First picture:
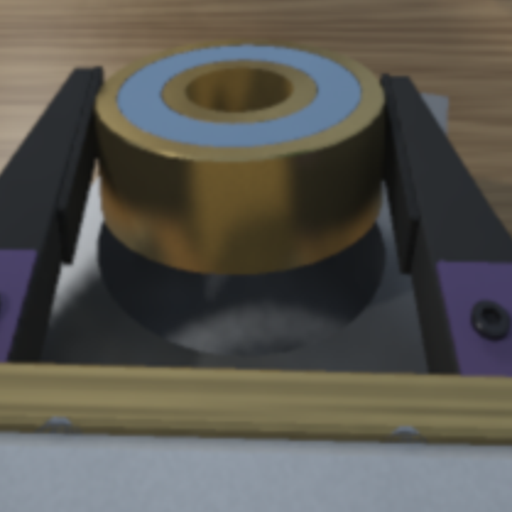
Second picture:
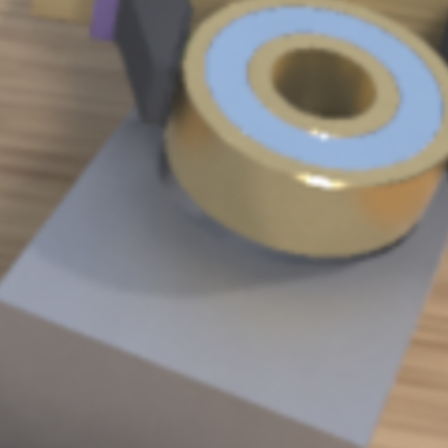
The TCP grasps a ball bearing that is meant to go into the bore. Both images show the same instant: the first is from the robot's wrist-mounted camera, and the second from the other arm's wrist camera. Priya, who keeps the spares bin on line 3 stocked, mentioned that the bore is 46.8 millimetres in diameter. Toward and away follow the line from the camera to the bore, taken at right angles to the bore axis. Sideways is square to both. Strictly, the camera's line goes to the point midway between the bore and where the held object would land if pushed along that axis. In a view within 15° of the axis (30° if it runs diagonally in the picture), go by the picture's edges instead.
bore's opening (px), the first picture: (241, 236)
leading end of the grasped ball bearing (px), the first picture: (242, 185)
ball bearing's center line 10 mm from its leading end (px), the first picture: (240, 128)
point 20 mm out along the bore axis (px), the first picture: (245, 129)
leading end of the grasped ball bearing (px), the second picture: (297, 154)
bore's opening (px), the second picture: (288, 176)
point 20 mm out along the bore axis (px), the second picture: (312, 85)
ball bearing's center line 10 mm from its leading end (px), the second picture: (312, 112)
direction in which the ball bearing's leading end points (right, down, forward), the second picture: [-0.06, 0.68, 0.73]
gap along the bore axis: 0.008 m
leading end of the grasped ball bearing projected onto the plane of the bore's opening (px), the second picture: (288, 187)
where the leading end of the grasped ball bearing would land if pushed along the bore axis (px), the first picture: (240, 224)

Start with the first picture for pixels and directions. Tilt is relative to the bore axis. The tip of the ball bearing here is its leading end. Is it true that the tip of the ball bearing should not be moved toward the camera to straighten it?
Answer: Yes

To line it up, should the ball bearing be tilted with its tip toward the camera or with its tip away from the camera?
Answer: Tilt it 7° with its tip away from the camera.

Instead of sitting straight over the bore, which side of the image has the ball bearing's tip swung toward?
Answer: Right

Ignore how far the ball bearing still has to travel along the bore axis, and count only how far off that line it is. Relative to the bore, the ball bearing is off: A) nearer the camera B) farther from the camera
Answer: B

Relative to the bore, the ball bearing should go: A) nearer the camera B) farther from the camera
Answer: A

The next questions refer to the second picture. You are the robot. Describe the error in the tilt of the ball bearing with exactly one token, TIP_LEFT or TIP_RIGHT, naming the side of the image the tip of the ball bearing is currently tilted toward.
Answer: TIP_LEFT

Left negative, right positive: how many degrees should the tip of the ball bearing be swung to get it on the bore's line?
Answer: 4°
